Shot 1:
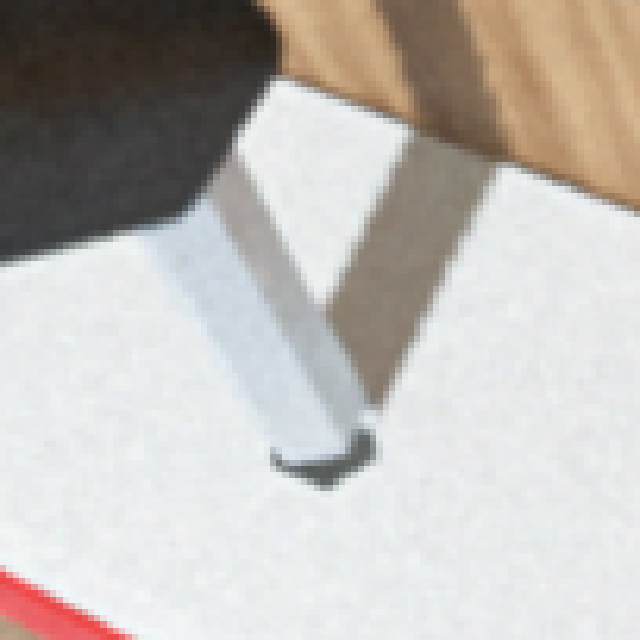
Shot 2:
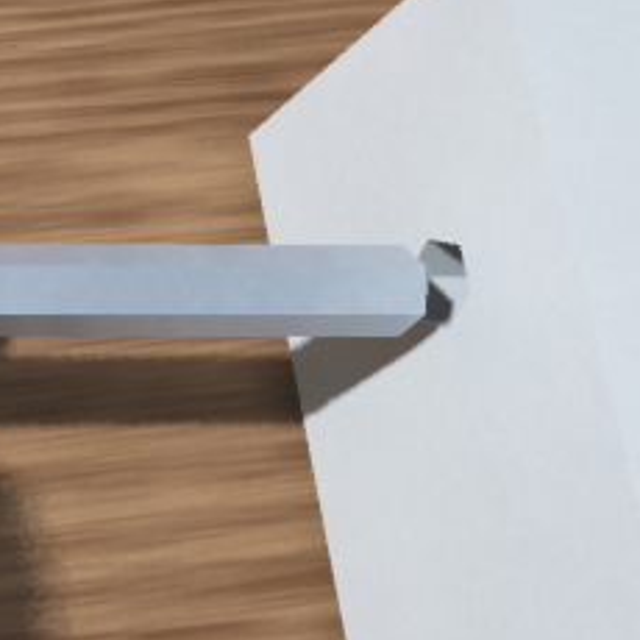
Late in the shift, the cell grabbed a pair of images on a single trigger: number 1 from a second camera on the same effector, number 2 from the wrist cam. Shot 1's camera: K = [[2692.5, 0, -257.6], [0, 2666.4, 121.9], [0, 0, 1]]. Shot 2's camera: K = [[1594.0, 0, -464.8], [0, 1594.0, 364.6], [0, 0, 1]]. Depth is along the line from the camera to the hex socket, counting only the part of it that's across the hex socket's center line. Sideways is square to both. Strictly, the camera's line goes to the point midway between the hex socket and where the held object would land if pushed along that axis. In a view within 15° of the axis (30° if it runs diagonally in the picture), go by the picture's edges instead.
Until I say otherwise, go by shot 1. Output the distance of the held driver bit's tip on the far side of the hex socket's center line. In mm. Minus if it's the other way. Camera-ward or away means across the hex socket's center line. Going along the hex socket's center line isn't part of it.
0.6
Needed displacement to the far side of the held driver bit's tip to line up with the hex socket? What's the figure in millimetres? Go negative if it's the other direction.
-0.6
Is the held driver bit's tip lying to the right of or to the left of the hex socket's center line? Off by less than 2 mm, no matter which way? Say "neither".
neither
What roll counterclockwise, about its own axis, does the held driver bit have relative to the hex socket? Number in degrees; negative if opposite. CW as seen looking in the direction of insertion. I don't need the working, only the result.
-21
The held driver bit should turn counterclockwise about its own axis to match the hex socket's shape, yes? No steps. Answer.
yes
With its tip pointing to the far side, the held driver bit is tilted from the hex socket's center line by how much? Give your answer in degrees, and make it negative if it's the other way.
0
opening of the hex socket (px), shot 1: [323, 435]
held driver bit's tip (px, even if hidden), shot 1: [310, 413]
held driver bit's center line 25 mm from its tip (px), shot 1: [216, 248]
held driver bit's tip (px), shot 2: [405, 290]
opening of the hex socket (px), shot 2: [438, 283]
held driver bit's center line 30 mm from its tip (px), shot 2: [29, 290]
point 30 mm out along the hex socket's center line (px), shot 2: [63, 281]
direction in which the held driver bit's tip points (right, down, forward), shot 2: [0.99, 0.00, 0.10]
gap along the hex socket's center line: 2.6 mm
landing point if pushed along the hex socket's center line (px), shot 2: [437, 290]
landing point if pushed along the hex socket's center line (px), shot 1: [318, 428]
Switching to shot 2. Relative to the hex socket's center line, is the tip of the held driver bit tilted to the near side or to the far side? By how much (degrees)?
0°
